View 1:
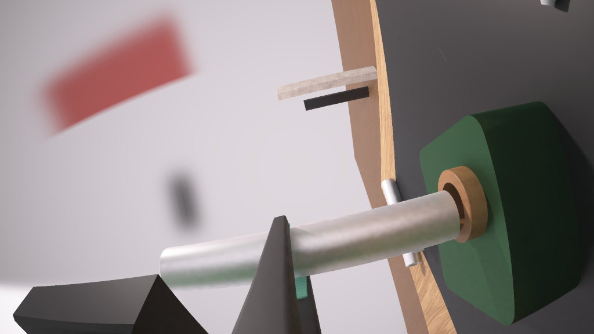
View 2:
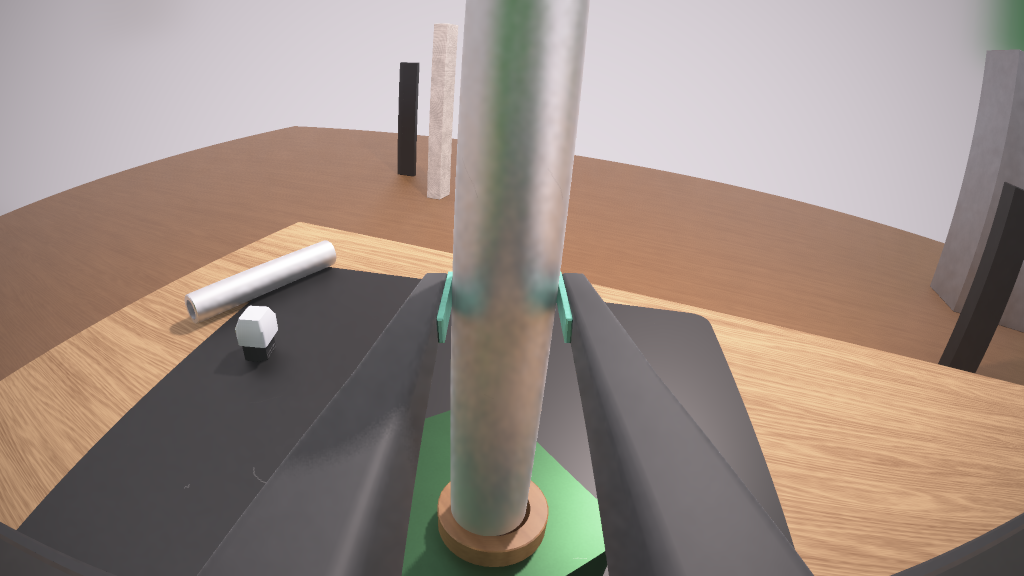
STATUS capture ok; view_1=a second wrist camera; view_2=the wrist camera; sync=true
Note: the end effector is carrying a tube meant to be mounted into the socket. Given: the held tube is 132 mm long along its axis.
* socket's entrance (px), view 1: (452, 206)
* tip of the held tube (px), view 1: (448, 214)
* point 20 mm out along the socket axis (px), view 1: (412, 218)
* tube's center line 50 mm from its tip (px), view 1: (340, 243)
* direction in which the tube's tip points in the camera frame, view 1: [0.97, -0.22, -0.09]
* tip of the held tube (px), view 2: (488, 506)
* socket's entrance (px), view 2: (493, 506)
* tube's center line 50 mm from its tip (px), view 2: (498, 371)
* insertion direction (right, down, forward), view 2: [-0.08, 0.90, 0.44]
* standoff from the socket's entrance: 3.3 mm
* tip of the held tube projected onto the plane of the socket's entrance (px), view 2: (488, 512)
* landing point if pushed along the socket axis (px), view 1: (455, 212)
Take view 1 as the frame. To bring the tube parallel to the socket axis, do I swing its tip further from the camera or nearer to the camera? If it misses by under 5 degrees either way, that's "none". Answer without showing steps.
none
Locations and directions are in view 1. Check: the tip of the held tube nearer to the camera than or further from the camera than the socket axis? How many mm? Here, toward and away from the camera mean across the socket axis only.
nearer, 1.0 mm
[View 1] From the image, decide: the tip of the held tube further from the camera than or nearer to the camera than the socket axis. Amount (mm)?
nearer, 1.0 mm
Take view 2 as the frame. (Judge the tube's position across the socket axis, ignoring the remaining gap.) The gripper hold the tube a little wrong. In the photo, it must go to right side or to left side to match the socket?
Right side
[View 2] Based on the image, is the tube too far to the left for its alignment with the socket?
Yes
